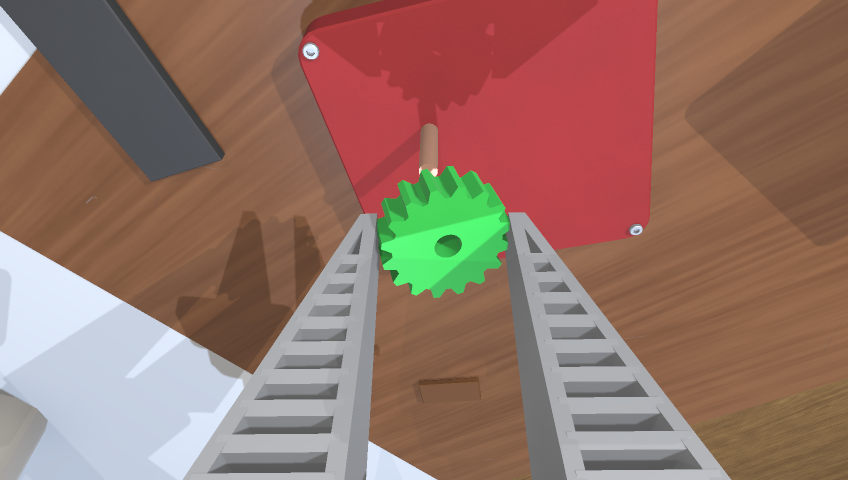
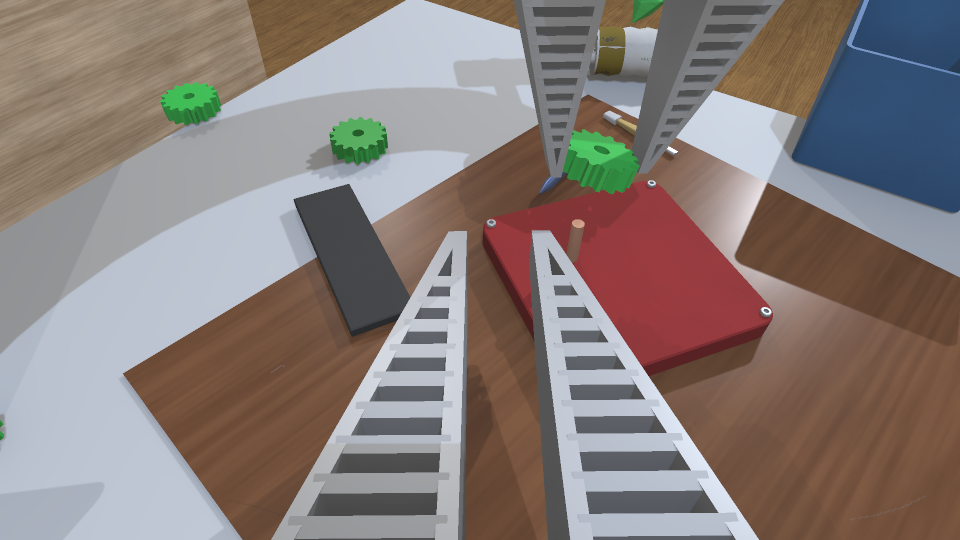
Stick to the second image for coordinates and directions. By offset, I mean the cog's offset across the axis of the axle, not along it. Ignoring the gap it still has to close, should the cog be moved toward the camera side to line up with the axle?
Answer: Yes
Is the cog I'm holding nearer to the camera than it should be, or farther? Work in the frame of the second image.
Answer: It's farther than it should be.
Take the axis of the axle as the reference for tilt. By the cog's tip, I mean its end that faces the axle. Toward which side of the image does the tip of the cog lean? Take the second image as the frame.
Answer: Left
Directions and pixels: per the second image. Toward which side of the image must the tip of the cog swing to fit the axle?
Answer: Right
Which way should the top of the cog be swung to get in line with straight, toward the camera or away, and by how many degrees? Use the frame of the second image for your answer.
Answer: Toward the camera, 11°
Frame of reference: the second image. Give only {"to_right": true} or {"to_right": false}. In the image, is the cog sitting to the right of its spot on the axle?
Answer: {"to_right": true}
